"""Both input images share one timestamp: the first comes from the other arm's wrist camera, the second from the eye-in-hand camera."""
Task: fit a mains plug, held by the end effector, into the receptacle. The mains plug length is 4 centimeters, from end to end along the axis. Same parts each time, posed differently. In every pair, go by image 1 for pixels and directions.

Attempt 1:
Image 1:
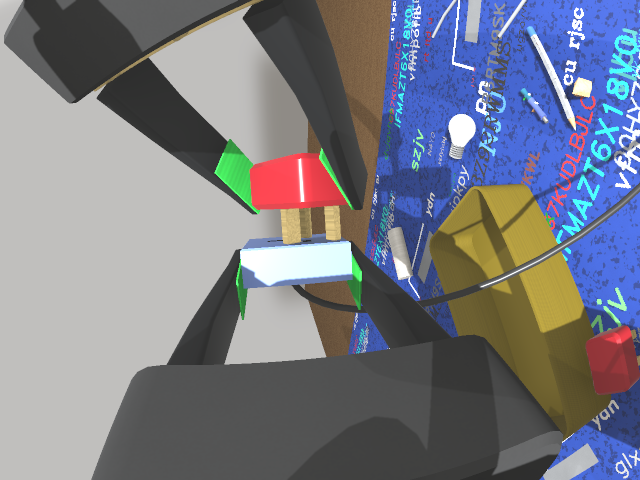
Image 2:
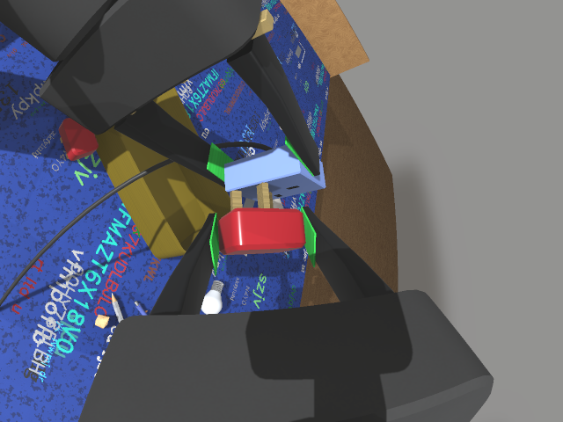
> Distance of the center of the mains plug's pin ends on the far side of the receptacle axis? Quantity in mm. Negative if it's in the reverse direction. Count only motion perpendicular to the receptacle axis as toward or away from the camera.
-21.1
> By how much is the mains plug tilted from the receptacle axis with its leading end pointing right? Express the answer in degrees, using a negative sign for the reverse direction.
0

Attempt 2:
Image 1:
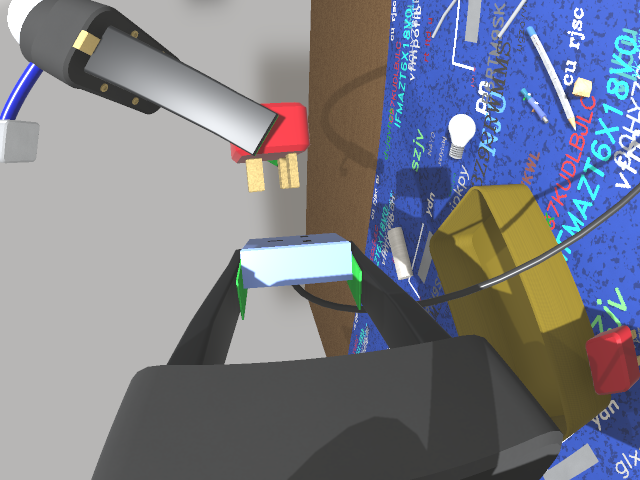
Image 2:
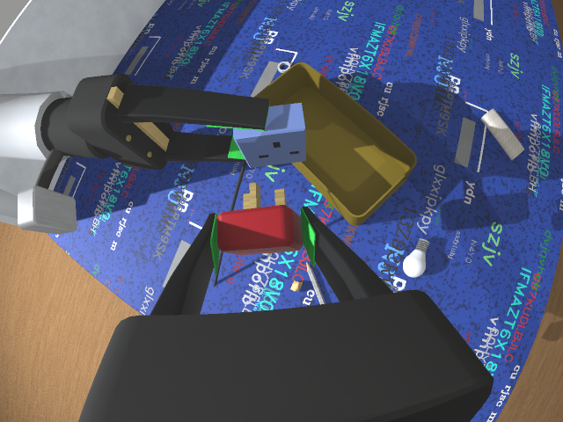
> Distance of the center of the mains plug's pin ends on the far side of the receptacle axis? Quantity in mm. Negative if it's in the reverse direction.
-13.7
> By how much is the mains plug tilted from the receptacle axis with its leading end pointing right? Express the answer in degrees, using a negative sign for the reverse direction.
2

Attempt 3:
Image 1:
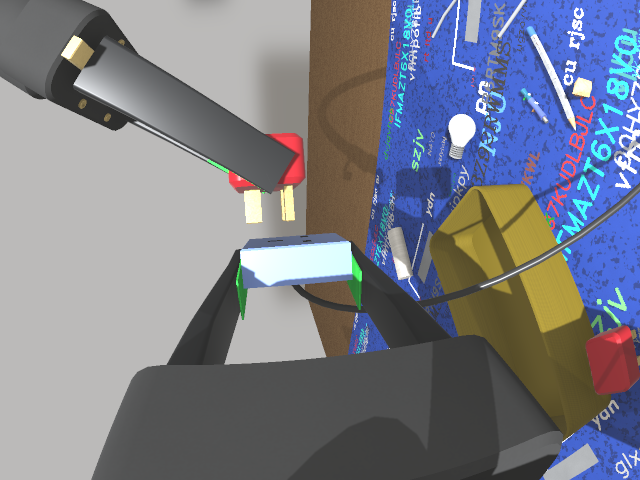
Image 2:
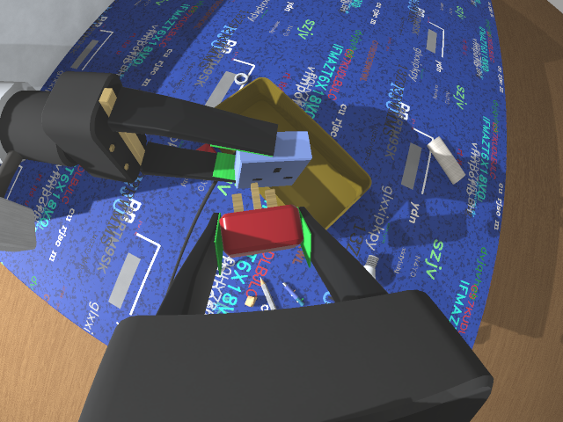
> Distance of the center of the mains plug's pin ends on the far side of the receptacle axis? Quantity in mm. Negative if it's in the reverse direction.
-16.8
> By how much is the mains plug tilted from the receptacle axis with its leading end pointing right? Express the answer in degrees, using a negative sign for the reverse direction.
0

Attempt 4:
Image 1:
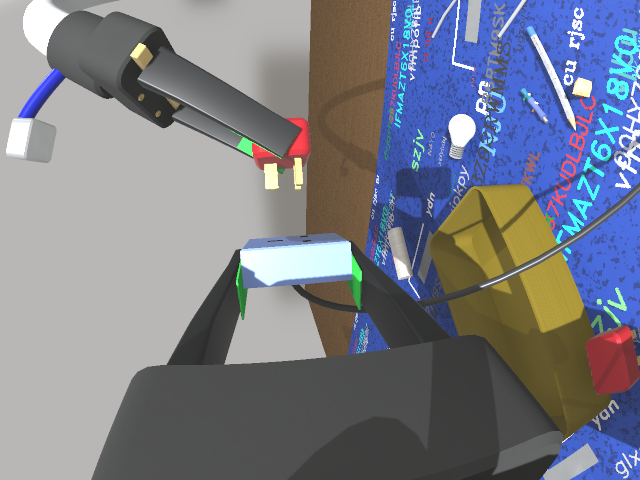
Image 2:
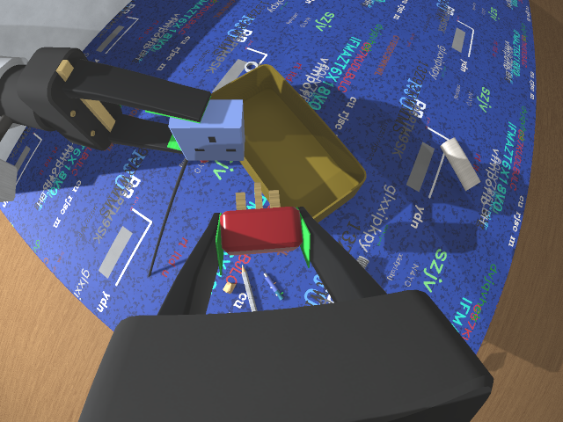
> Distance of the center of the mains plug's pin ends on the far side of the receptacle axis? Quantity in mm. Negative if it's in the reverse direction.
29.7
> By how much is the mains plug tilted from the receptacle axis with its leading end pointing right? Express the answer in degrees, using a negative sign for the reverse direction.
0
